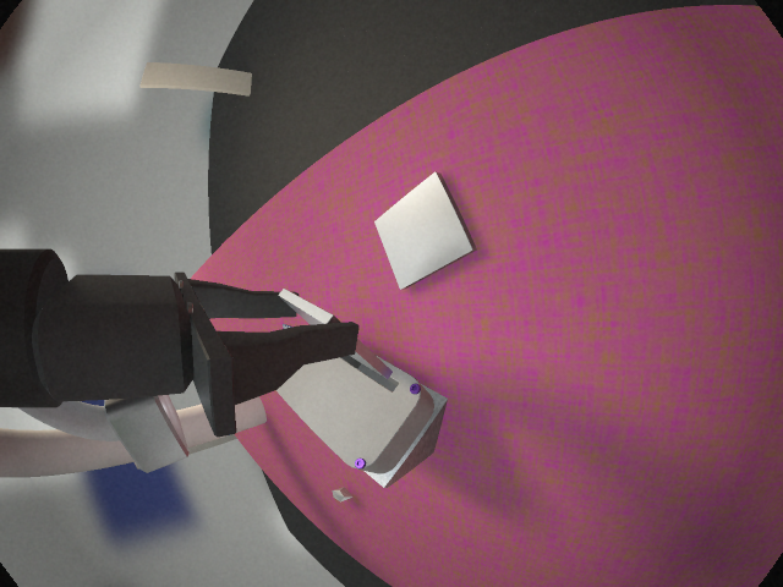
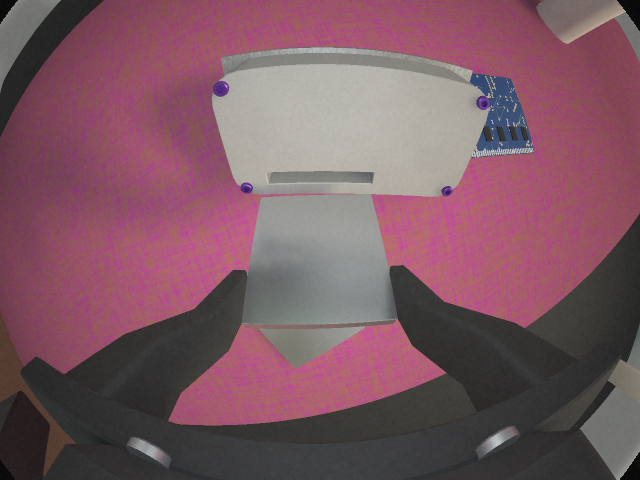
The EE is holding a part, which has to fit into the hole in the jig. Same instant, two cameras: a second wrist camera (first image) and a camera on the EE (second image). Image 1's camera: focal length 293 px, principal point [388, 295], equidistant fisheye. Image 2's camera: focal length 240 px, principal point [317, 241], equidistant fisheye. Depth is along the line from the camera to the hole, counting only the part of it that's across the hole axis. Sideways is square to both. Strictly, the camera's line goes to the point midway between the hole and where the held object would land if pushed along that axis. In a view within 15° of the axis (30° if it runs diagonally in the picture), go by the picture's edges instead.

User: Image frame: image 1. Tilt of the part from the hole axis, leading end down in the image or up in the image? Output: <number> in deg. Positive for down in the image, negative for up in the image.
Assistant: -1
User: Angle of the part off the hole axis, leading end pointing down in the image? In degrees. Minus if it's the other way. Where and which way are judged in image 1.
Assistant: -1
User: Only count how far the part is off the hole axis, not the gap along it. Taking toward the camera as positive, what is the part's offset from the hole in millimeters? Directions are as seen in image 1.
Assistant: 1.3 mm
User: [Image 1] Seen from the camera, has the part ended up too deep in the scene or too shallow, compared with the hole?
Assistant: Too shallow
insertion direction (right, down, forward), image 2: [0.01, -0.81, 0.58]
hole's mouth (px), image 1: [367, 369]
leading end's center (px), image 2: [316, 198]
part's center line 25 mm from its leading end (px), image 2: [317, 248]
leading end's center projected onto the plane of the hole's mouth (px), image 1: [371, 367]
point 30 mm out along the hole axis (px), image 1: [339, 344]
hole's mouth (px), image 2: [320, 177]
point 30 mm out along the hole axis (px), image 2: [319, 231]
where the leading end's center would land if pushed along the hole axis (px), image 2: [316, 181]
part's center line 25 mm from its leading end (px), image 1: [336, 336]
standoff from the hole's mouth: 11.2 mm
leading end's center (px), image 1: [362, 358]
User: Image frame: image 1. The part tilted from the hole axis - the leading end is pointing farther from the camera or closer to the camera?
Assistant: closer
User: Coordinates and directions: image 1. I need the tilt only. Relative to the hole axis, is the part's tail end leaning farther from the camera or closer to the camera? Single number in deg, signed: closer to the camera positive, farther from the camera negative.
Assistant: -2
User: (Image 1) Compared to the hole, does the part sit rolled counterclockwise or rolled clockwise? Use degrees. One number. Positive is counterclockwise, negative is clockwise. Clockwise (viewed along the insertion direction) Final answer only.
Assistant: 0
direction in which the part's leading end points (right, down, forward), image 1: [0.44, 0.60, 0.67]
